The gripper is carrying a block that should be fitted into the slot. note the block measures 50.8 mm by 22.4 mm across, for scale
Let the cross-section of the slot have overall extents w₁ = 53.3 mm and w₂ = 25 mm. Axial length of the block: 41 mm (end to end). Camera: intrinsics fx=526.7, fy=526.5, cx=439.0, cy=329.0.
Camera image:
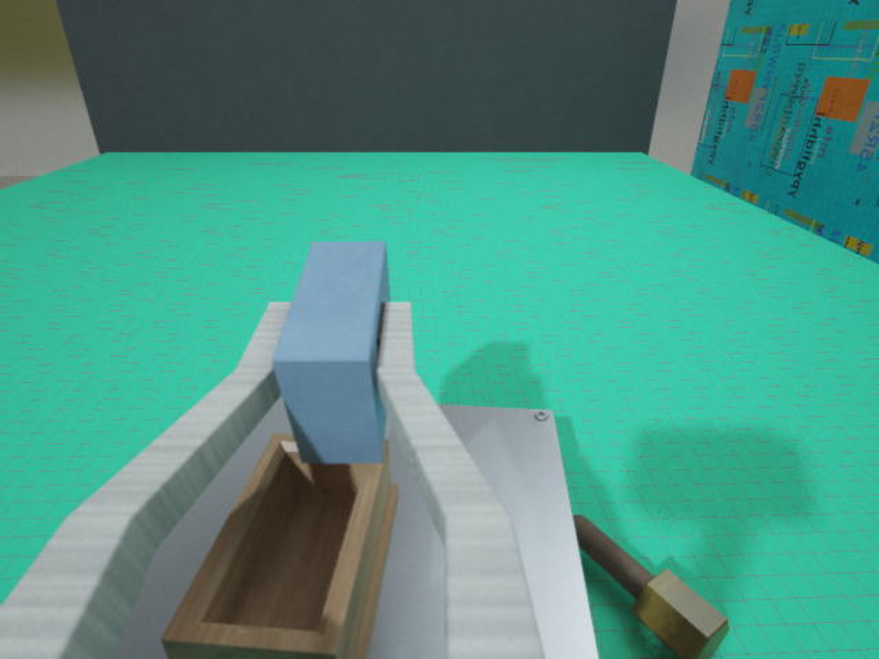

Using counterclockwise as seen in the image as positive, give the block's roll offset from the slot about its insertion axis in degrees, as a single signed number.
4
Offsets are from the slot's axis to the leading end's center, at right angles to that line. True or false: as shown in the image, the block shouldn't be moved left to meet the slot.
False
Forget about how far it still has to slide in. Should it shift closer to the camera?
Yes
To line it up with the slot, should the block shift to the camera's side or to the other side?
the camera's side
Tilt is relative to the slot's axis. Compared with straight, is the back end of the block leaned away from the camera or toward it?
Toward the camera
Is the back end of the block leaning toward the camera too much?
Yes
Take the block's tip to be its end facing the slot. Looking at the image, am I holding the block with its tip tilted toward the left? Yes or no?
No
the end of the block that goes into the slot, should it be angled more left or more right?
left
